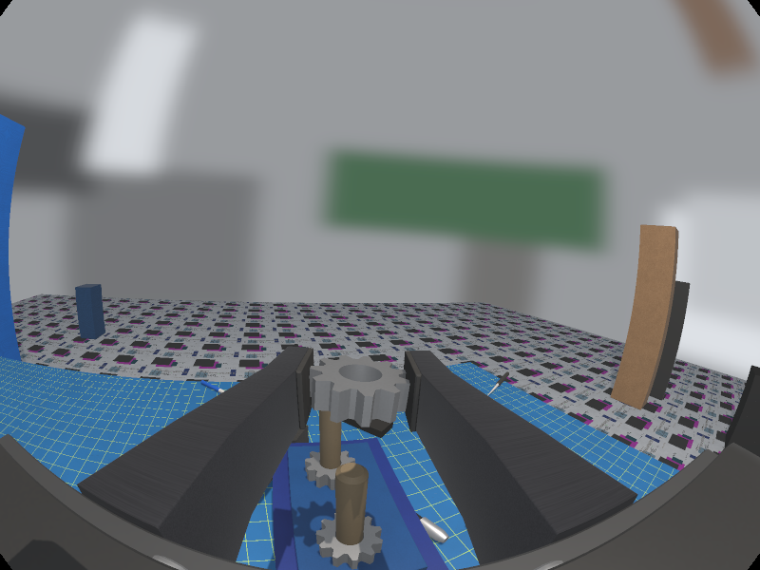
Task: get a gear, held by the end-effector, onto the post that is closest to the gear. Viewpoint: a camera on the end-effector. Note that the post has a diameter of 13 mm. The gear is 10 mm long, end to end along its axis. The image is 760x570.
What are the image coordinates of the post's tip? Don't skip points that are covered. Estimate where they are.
(352, 470)
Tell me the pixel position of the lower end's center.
(357, 400)
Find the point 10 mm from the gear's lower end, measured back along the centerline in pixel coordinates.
(360, 373)
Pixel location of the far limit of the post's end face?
(352, 462)
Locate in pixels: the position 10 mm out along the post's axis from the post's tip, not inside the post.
(353, 451)
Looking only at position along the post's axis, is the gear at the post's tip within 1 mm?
no
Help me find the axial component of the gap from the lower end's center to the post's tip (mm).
34.5
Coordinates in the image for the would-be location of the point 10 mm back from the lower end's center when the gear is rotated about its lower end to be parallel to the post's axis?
(359, 373)
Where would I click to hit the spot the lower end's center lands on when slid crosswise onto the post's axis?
(356, 397)
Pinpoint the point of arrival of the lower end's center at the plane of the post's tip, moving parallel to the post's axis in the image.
(353, 473)
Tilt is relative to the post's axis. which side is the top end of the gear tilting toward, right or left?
right
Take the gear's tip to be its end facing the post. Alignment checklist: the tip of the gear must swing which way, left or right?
right
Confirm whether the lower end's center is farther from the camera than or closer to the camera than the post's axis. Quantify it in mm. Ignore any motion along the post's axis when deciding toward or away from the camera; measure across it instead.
2.1 mm closer
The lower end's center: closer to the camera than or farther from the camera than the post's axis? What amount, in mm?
2.1 mm closer
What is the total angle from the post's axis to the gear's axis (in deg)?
3
